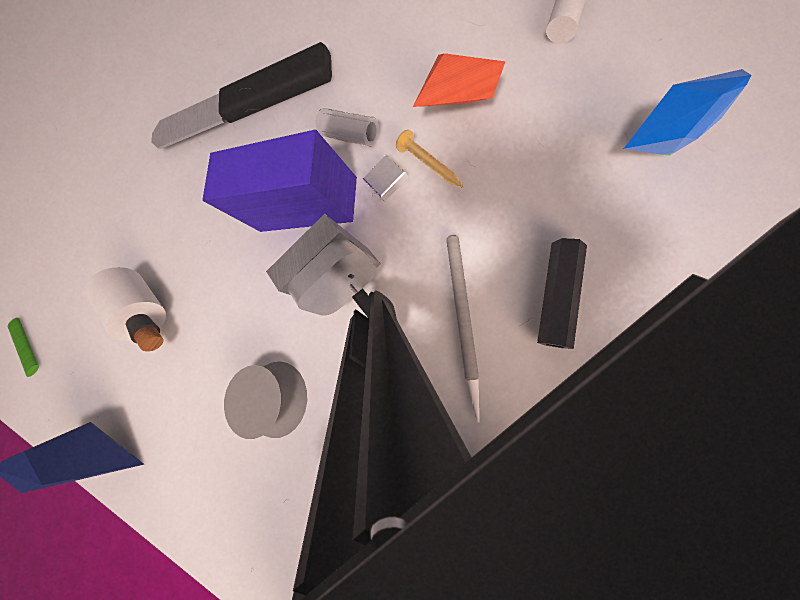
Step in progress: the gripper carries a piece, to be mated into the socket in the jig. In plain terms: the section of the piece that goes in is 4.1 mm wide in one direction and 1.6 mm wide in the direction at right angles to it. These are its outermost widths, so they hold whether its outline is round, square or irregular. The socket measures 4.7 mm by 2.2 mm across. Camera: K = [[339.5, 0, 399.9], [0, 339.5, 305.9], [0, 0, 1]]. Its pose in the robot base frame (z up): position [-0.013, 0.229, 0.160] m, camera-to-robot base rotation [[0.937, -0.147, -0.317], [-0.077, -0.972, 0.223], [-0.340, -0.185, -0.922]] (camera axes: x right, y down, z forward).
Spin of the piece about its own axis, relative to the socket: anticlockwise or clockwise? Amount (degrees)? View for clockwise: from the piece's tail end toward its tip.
Unclear from this view: somewhere between 57.0 deg clockwise and 6.0 deg clockwise. I'd look again from closer, or from another side.
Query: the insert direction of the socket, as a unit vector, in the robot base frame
[-0.55, 0.83, 0.00]
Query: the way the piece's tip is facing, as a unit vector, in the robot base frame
[-0.59, 0.81, 0.02]
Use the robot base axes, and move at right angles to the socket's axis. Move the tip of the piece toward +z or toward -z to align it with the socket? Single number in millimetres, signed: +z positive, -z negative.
+3.1
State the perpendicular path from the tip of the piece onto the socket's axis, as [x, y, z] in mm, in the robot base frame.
[3.0, 2.0, 3.1]
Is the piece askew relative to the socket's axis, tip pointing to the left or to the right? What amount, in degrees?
left, 2.7 deg
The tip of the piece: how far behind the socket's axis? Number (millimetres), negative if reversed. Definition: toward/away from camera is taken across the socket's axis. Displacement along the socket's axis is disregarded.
+3.9
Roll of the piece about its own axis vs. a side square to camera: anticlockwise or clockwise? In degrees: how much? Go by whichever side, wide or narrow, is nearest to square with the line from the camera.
Unclear from this view: probably between 23.0 deg clockwise and 28.0 deg anticlockwise. A closer look or another angle would help.
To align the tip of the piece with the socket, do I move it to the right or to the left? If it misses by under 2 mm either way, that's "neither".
right
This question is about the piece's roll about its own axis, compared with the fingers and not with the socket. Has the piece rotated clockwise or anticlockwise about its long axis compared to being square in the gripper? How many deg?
Can't tell exactly from this view: somewhere between 49.0 deg clockwise and 2.0 deg anticlockwise. I'd look again from closer, or from another side.
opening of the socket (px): (351, 276)
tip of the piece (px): (351, 286)
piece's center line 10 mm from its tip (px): (363, 301)
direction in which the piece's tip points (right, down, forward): [-0.62, -0.70, 0.35]
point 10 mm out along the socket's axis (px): (363, 291)
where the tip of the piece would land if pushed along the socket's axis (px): (348, 283)
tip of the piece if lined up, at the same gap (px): (353, 279)
